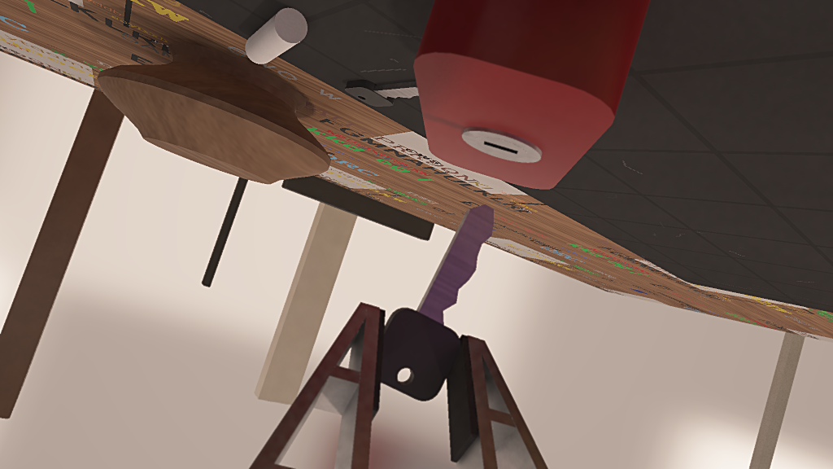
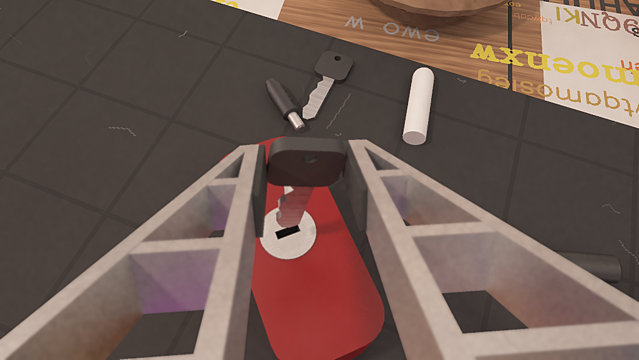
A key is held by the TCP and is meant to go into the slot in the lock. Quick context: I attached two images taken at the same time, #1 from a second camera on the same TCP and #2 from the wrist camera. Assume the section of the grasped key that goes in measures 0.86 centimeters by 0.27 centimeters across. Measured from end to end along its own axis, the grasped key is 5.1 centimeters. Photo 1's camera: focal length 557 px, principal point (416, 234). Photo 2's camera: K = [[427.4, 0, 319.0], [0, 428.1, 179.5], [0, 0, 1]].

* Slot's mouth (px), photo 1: (500, 147)
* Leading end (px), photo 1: (487, 207)
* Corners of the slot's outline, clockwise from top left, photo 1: (484, 140), (518, 150), (516, 154), (483, 144)
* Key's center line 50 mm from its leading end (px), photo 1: (398, 385)
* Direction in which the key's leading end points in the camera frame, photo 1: [0.45, -0.88, 0.13]
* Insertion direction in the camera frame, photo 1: [0.31, -0.95, 0.08]
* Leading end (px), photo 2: (285, 223)
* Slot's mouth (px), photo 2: (287, 231)
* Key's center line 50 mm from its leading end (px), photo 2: (311, 146)
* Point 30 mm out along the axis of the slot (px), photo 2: (284, 196)
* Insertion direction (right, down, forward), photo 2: [-0.03, 0.48, 0.88]
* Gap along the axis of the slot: 17.0 mm
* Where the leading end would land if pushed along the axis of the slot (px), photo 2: (287, 241)
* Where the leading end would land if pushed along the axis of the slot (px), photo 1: (507, 145)

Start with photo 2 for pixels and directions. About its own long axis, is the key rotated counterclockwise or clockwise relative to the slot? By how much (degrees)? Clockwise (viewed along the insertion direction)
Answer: Clockwise, 18°

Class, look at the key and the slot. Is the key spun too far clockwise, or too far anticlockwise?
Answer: clockwise

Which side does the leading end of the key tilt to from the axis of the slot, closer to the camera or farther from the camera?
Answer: Farther

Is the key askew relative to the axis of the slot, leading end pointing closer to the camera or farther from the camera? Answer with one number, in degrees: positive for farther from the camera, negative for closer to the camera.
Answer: 2

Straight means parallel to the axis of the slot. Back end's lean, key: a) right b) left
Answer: a

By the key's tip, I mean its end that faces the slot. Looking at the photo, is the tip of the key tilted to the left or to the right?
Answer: To the left.

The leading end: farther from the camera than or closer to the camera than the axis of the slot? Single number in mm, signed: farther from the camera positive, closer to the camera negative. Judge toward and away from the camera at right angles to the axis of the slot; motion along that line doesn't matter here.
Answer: -3.9

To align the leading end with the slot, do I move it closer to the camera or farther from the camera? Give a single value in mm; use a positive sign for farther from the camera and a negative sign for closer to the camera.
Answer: 3.9

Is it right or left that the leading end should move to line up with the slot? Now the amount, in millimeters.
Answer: Right, 0.5 mm

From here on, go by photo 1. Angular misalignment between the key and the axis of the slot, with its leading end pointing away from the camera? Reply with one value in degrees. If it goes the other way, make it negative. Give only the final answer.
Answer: 4

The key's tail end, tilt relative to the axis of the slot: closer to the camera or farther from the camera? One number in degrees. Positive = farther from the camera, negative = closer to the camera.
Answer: -4

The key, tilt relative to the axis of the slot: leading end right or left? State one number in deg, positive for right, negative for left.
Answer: 9

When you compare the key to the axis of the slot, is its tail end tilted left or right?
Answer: Left

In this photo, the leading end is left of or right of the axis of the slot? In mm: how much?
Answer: Right, 1.5 mm
